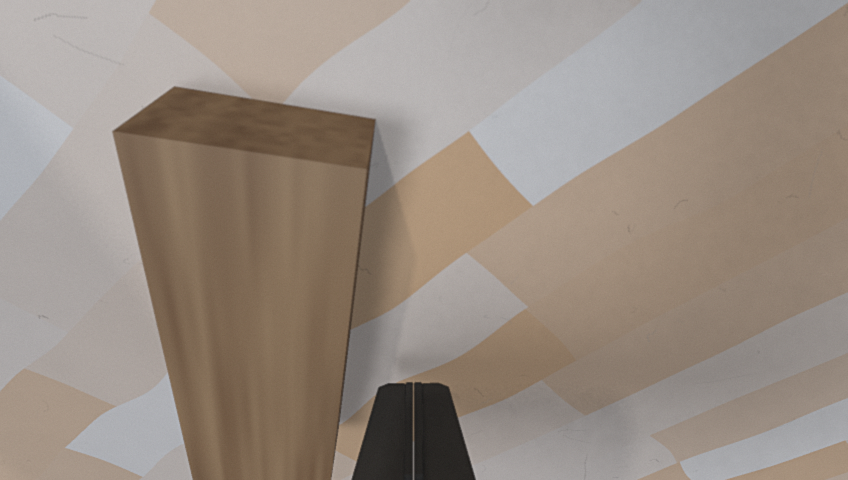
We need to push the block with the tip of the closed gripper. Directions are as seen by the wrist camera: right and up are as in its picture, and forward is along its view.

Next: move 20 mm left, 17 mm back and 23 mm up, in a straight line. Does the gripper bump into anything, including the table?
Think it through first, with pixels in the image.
Path of the gripper's tip: [413, 390] to [331, 321]
Height above the table: 10 mm to 10 mm
After 12 mm, a finger hits the block at [338, 401].
Answer: Yes.
